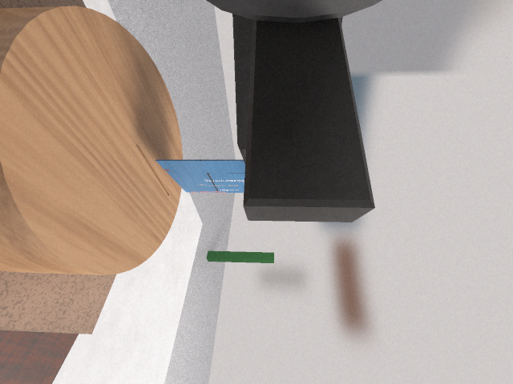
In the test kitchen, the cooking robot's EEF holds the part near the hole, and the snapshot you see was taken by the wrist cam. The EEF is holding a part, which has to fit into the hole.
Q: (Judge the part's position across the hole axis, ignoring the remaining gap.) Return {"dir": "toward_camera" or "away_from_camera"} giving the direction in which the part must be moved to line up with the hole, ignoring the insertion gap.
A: {"dir": "toward_camera"}
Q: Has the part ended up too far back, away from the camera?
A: Yes
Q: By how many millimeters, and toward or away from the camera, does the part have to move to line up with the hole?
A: 4 mm toward the camera.
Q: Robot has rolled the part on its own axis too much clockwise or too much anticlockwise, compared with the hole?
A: anticlockwise
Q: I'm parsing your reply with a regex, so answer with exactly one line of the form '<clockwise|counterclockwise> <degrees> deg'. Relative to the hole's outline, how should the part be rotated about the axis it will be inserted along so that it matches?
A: clockwise 14.7 deg
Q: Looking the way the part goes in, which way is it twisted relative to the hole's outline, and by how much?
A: Counterclockwise, 14.7°
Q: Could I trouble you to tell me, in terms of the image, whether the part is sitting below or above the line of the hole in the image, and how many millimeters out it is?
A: Below, 4 mm
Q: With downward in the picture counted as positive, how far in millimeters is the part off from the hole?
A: +4 mm
